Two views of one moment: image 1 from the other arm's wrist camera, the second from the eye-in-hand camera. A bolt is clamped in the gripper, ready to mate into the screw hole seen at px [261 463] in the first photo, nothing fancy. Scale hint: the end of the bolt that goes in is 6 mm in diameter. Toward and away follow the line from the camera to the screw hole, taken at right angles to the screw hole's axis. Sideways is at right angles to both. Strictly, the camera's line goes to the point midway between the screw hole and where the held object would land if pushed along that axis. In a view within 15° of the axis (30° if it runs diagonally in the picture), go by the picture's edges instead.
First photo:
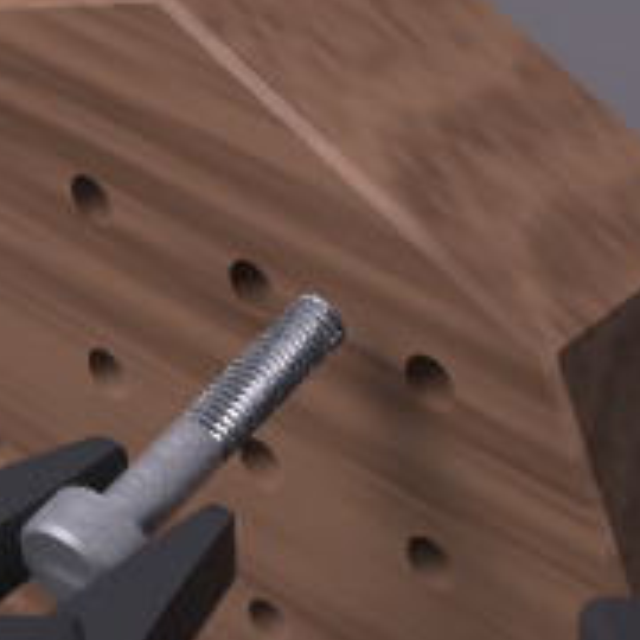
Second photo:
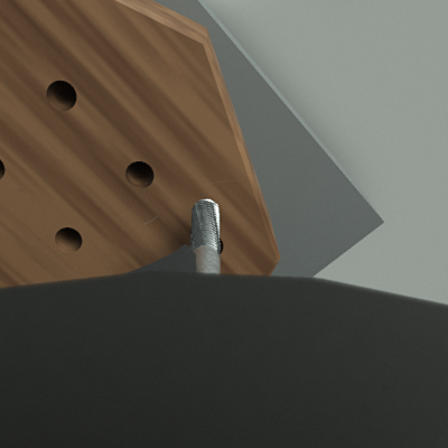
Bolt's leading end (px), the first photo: (320, 318)
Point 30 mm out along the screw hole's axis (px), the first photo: (51, 615)
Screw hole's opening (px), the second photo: (68, 240)
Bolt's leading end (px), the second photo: (205, 210)
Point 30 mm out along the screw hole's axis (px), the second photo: (37, 302)
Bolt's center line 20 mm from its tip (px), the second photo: (204, 262)
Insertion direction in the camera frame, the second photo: [0.00, -0.43, 0.90]
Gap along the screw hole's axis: 5.5 mm
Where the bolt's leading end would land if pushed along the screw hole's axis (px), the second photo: (205, 201)
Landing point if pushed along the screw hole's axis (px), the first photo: (359, 291)
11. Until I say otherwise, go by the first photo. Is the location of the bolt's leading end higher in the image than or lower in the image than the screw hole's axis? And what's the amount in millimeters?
Higher, 8.3 mm
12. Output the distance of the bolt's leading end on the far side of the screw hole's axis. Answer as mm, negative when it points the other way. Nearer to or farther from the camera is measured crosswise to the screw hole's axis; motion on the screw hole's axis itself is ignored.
-31.7
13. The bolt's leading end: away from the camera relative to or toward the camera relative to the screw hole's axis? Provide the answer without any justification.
Toward
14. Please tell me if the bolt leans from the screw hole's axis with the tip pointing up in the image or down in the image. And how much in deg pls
Up, 9°
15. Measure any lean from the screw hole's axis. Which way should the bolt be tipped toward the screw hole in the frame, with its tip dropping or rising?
dropping
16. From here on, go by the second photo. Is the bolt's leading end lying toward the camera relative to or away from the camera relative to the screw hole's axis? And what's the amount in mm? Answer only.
Toward, 17.9 mm
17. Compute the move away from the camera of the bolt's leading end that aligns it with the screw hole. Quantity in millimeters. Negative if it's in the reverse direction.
17.9
